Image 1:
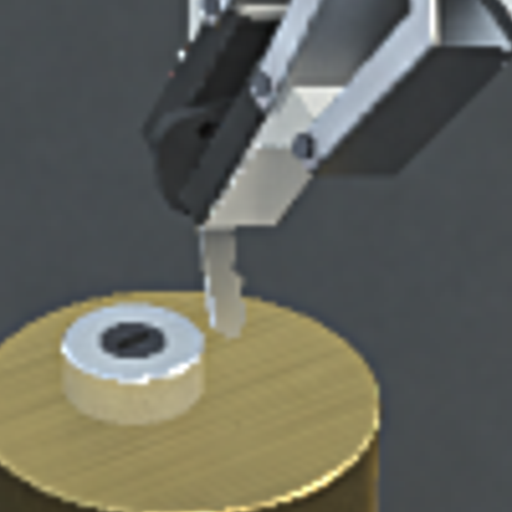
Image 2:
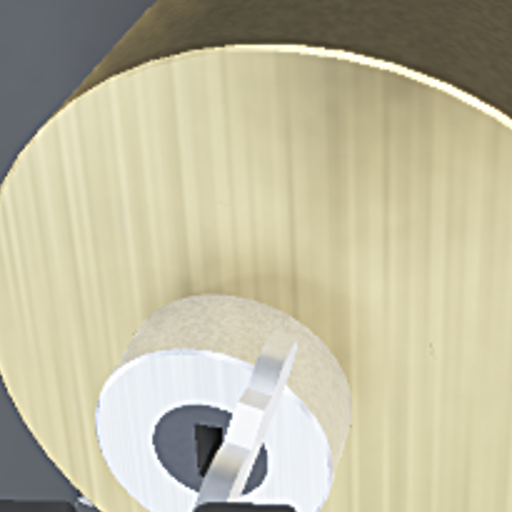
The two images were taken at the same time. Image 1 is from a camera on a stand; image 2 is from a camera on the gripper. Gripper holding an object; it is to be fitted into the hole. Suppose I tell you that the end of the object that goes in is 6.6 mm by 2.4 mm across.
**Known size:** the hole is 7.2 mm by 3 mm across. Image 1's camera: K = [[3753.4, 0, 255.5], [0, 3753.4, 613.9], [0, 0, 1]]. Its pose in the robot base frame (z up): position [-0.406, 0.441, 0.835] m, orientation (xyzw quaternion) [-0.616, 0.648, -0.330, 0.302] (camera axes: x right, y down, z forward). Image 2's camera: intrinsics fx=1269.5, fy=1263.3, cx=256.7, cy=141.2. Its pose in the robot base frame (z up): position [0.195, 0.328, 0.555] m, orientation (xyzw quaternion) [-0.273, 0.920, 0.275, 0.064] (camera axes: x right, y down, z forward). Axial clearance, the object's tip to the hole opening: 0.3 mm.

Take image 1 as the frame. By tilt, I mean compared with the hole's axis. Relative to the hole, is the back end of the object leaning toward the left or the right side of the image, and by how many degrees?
Toward the left side, 7 degrees
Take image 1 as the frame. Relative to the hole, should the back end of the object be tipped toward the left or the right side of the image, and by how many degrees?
Toward the right side, 7 degrees
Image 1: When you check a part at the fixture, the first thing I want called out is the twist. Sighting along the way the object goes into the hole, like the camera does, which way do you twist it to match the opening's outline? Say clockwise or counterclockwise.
counterclockwise
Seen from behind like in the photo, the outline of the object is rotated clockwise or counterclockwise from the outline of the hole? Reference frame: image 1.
clockwise
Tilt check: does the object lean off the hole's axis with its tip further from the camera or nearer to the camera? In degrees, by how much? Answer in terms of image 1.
further, 1°
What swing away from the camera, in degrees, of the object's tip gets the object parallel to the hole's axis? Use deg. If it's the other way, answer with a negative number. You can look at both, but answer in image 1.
-1
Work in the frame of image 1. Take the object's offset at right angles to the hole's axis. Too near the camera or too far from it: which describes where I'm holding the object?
Too far from it.
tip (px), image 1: (231, 334)
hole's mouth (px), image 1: (132, 340)
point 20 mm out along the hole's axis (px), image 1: (132, 247)
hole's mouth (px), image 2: (210, 451)
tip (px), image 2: (285, 341)
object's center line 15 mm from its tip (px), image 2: (234, 458)
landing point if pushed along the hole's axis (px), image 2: (286, 339)
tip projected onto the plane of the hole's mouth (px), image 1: (231, 335)
